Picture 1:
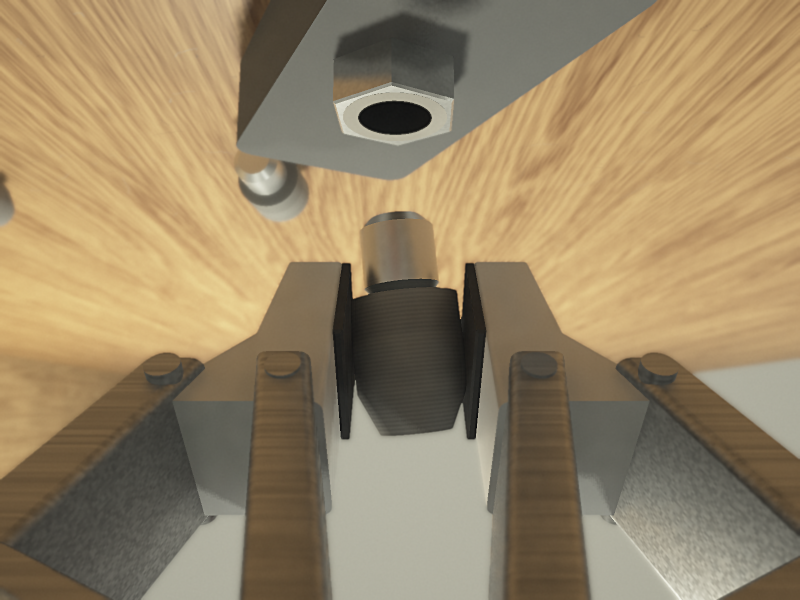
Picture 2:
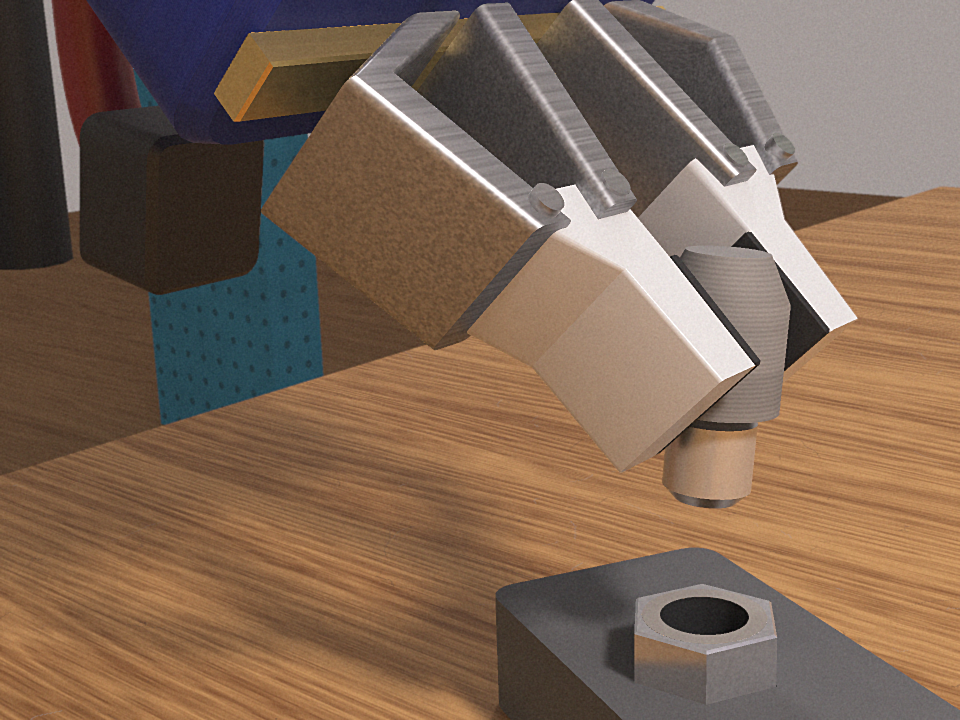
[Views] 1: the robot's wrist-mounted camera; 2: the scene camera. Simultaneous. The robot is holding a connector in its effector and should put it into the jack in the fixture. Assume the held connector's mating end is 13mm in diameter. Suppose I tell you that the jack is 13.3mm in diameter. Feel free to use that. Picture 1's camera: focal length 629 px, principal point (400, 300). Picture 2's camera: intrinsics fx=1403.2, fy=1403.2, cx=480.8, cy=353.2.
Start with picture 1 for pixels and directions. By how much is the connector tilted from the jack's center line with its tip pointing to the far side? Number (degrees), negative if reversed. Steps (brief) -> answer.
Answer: If it were straight, the connector would be seen about 72° from end-on
It's seen about 74° from end-on
Its back end leans 74 - 72 = 2° to the far side, so its tip points to the near side
So: -2
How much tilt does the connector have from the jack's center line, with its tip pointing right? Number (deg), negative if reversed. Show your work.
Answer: Tip at (394, 218)
30 mm back along its center line: (412, 391)
If it were straight, that would be at (394, 392)
The difference has a component of 18.1 px right
At about 6.0 px/mm, that's 18.1 / 6.0 = 3.0 mm
Its back end leans asin(3.0 / 30) = 6° that way, so its tip points left
So: -6
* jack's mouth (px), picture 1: (395, 118)
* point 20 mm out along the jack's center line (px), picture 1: (394, 225)
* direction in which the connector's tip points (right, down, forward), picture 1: [-0.10, -0.98, 0.14]
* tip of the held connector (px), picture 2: (705, 498)
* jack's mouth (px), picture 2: (704, 615)
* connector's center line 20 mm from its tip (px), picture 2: (717, 366)
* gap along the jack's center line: 18.7 mm
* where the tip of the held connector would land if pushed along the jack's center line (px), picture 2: (704, 615)
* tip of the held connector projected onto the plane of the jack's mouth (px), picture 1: (395, 118)
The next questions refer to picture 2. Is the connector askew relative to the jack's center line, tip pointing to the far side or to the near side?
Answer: near side
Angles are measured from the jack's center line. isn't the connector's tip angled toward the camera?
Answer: yes
